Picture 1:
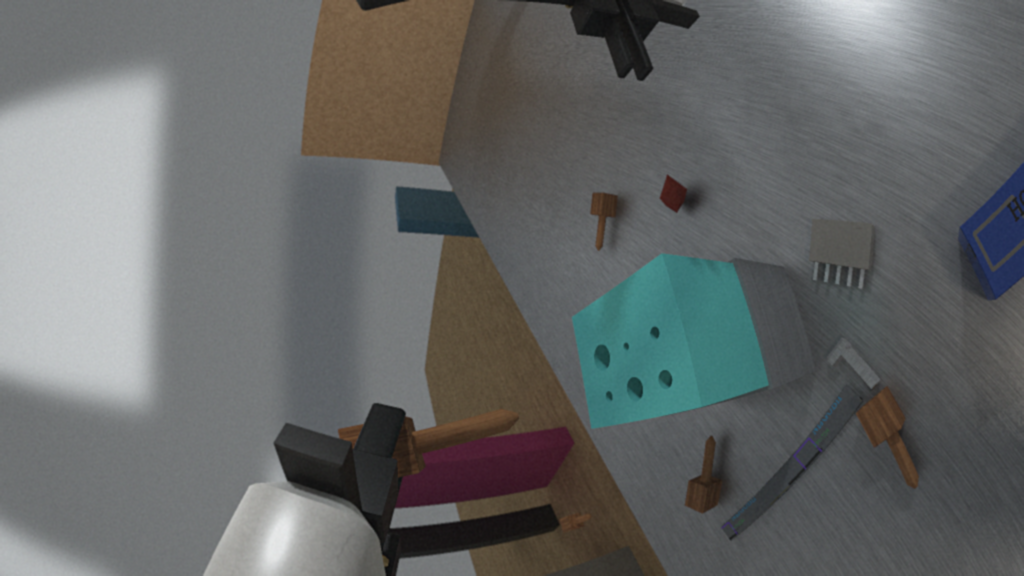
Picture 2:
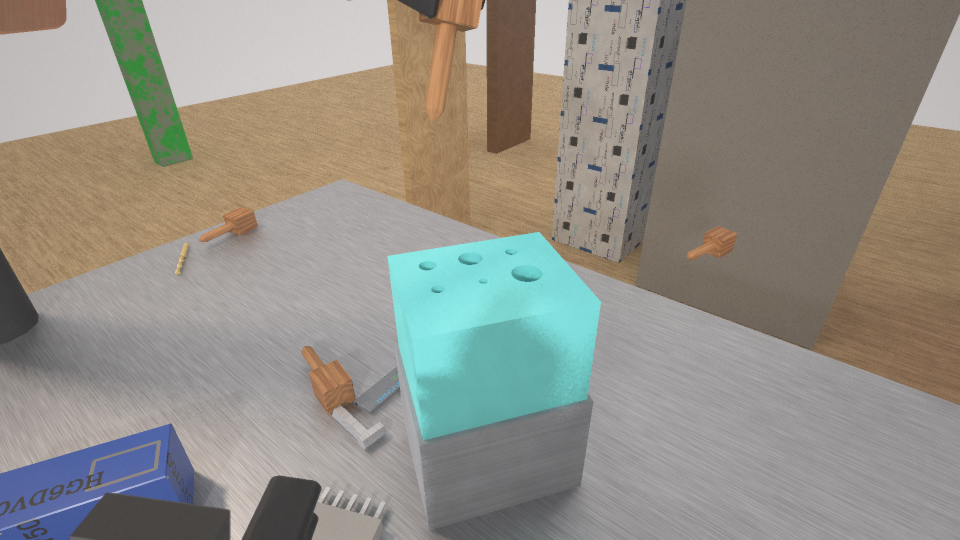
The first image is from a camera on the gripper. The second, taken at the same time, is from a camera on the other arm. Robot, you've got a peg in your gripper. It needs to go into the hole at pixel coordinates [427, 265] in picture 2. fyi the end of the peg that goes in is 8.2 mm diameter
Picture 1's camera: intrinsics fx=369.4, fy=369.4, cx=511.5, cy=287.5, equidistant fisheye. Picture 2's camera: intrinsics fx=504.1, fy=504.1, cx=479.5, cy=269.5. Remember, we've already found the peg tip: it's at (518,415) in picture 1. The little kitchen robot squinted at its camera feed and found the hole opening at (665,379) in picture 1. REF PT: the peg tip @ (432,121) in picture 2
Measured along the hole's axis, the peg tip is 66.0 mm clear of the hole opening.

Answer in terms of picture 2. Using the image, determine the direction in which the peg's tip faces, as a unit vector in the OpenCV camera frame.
[-0.18, 0.93, 0.31]
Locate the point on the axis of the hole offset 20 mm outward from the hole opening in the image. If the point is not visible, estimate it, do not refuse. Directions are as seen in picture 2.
(424,227)
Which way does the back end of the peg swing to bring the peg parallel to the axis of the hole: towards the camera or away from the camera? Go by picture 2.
Towards
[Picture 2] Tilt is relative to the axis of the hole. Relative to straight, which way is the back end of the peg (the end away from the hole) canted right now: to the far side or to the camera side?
Far side
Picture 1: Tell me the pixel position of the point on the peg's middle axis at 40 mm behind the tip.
(407,444)
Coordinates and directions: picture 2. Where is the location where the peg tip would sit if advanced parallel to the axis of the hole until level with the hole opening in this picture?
(441,257)
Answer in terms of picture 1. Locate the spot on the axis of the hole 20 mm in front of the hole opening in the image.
(630,385)
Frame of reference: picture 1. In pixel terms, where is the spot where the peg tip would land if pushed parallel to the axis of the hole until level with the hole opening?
(655,394)
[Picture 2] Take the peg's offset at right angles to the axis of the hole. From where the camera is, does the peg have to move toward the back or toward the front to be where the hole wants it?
front
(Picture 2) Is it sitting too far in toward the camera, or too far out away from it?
Too far out away from it
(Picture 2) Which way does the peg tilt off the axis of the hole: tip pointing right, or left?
Left
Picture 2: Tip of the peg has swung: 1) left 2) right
1
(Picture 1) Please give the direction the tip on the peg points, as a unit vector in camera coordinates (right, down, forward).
[0.95, -0.22, 0.22]
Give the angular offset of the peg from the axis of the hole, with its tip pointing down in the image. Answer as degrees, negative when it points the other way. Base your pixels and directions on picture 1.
-11
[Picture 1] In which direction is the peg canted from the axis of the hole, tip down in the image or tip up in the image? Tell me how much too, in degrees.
Up, 11°
